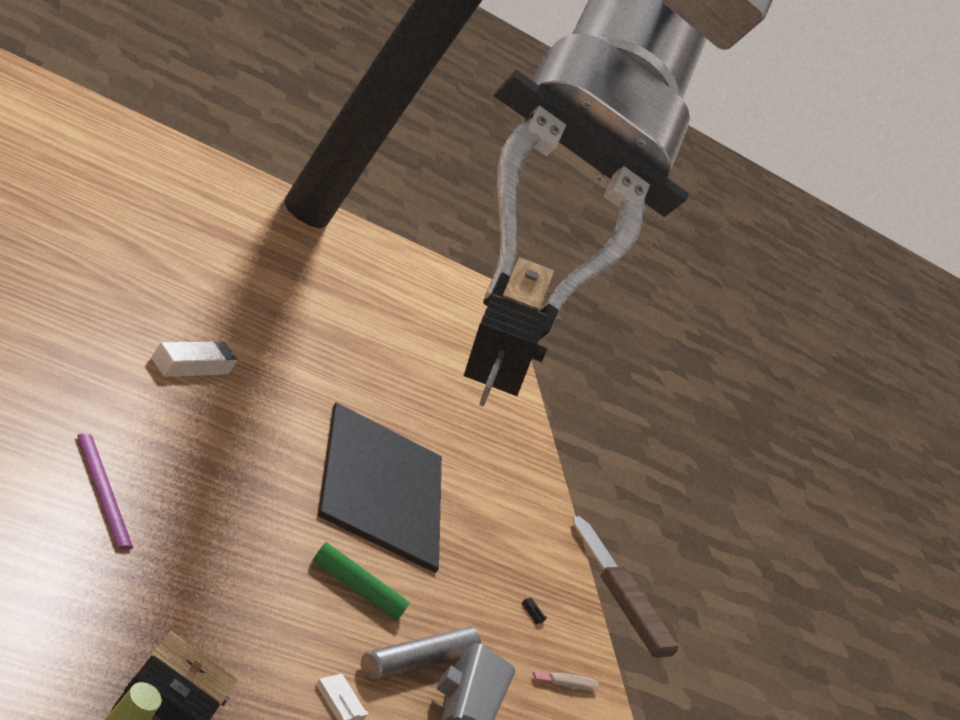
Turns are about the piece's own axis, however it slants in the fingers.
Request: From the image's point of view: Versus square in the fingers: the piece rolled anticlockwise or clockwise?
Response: Anticlockwise
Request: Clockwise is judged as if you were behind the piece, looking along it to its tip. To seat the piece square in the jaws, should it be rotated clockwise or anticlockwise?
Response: Anticlockwise
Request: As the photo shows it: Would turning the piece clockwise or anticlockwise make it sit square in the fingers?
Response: Clockwise
